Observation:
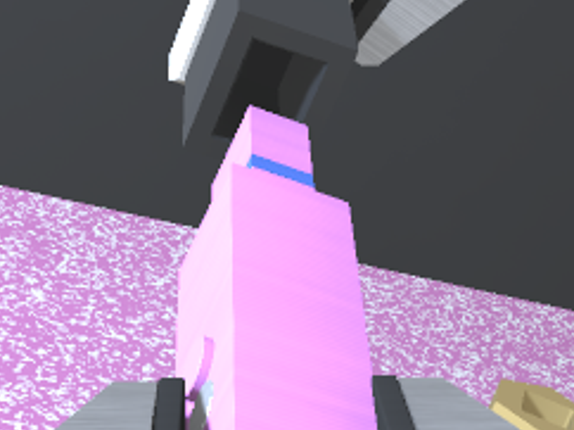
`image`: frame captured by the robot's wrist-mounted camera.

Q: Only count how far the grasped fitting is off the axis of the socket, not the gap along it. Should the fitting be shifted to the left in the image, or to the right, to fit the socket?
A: It should be shifted to the right.

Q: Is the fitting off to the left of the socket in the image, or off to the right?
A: It's off to the left.

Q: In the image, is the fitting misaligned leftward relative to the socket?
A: Yes

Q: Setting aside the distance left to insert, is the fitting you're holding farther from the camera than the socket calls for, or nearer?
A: Farther

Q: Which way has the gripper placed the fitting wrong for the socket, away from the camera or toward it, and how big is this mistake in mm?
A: Away from the camera, 4.0 mm.
